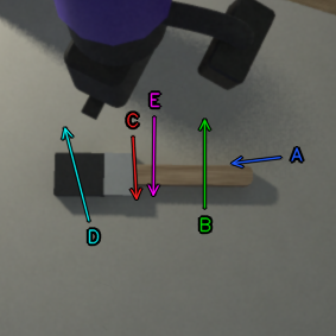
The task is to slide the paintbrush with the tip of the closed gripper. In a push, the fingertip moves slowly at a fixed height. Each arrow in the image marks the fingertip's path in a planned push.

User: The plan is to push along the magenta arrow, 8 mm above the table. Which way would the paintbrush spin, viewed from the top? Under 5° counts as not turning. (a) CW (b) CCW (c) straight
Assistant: a
